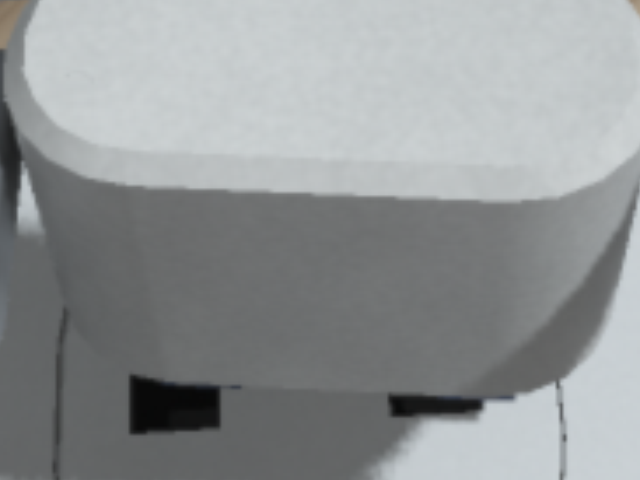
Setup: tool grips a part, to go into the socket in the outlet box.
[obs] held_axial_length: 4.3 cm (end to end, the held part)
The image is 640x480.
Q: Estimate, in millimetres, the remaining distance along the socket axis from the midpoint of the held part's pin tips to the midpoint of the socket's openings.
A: Hard to tell from nearly end-on: probably 2 to 17 mm. A look from the side would help.
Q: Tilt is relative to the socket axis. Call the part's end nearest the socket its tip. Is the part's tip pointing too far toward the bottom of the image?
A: Yes
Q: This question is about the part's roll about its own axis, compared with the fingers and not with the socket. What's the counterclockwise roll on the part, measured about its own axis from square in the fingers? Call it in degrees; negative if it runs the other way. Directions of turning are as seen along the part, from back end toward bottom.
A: -5
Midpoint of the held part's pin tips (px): (339, 373)
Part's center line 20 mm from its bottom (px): (335, 244)
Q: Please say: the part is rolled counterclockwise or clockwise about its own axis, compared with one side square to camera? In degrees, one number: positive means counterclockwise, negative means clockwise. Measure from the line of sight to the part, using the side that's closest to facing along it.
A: -5
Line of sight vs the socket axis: 14°
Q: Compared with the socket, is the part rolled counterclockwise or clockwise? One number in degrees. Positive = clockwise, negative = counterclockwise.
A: 5
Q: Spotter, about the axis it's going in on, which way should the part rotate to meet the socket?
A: Counterclockwise
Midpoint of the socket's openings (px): (303, 389)
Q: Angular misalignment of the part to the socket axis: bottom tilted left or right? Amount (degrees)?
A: 5° left
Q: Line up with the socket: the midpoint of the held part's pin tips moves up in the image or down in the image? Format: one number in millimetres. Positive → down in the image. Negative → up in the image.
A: 0.2
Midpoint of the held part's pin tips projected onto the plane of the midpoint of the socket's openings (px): (345, 385)
